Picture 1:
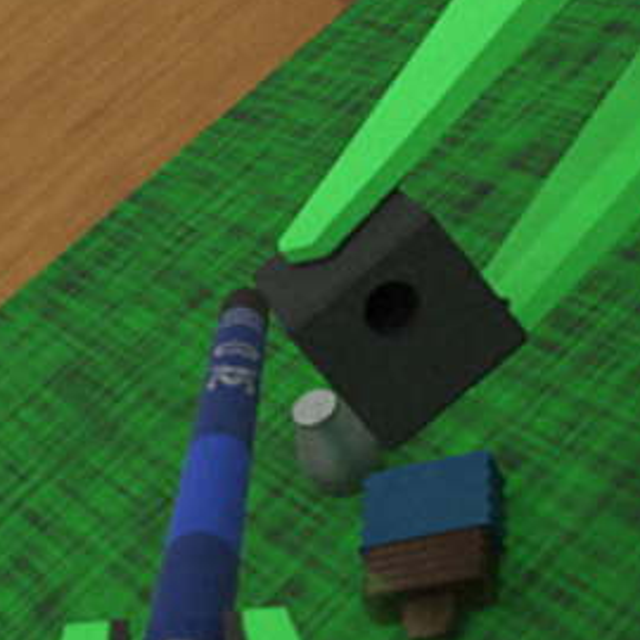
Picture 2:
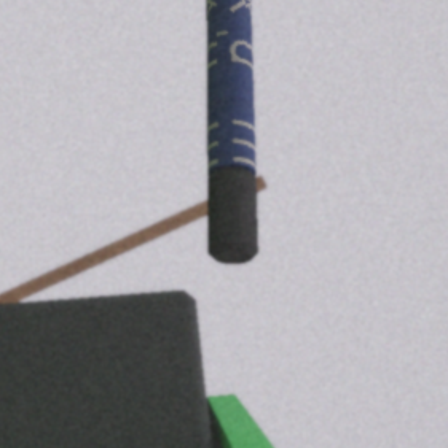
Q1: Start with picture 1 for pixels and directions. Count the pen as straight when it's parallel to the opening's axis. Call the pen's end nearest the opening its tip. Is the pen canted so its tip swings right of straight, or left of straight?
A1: Right
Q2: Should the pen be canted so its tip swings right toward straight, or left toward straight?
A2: Left
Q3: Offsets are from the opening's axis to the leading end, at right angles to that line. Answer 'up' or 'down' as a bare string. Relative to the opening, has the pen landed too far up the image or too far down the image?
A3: up
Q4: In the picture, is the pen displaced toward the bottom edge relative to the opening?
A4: No
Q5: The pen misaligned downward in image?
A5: No
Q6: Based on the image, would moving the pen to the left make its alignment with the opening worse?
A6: Yes
